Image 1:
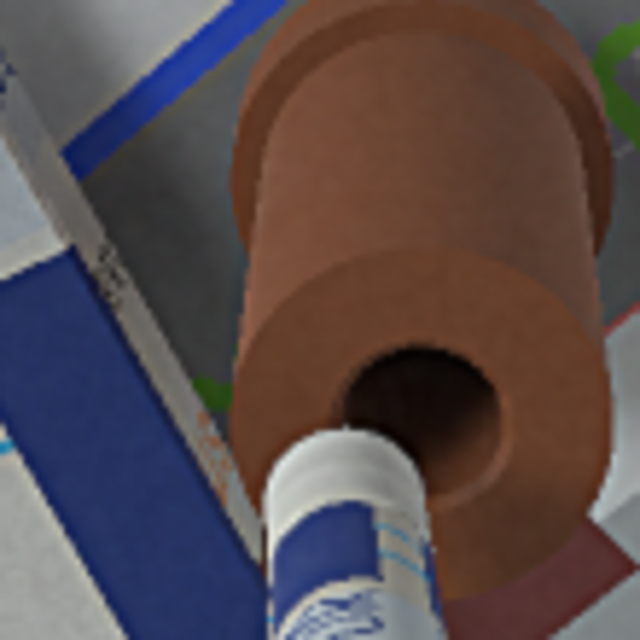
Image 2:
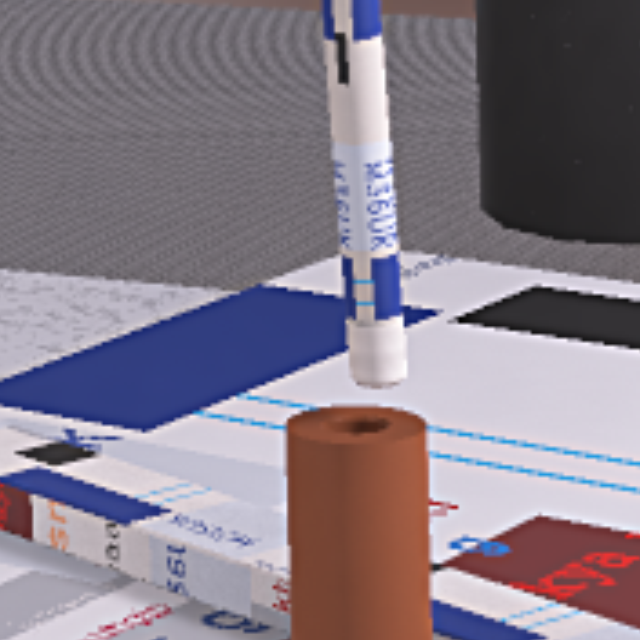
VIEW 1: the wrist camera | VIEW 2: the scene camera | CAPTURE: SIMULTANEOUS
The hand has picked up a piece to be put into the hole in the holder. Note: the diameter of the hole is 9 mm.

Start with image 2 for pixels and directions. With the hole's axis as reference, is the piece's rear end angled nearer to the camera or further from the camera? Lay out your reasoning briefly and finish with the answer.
If it were straight, the piece would be seen about 75° from end-on
It's seen about 72° from end-on
Its rear end leans 75 - 72 = 3° nearer to the camera, so its leading end points further from the camera
=> Nearer
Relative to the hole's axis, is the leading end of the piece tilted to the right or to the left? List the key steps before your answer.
Leading end at (379, 381)
50 mm back along its center line: (354, 56)
If it were straight, that would be at (371, 52)
The difference has a component of 17.4 px to the left
At about 6.87 px/mm, that's 17.4 / 6.87 = 2.5 mm
Its rear end leans asin(2.5 / 50) = 3° that way, so its leading end points to the right
=> Right
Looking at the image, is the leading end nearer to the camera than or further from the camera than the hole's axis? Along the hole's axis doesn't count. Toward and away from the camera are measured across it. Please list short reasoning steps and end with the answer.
Image 2: leading end at (379, 381), hole at (356, 424)
Image 1: leading end at (343, 495), hole at (421, 427)
Let g be the gap along the axis, d the offset away from image 2's camera, and s the offset to the right in image 2
s ≈ 3.6 mm
In image 2 it looks 6.3 mm out along the axis: 0.96 g + 0.27 d = 6.3
In image 1 it looks 3.7 mm out along the axis: 0.4 g + 0.88 d - 0.25 s = 3.7
Solving: g = 5.8 mm, d = 2.6 mm
=> Further
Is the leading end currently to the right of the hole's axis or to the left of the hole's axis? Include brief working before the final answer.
Leading end at (379, 381), hole at (356, 424)
Gap along the axis ≈ 5.8 mm
Pushed straight in, it lands at (380, 419)
Its miss has a component of 24.3 px to the right
Scale that way ≈ 6.79 px/mm
Offset = 24.3 / 6.79 = 3.6 mm
=> Right
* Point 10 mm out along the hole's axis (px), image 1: (421, 504)
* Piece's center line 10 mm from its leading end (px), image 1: (351, 572)
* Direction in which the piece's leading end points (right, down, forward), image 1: [-0.01, -0.27, 0.96]
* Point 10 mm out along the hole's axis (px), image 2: (354, 359)
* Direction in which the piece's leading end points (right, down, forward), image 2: [0.10, 0.98, 0.17]
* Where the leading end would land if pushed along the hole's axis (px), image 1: (345, 451)
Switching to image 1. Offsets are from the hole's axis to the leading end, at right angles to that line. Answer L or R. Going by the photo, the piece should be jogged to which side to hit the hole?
R
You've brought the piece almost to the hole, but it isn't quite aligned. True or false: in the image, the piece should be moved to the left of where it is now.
False
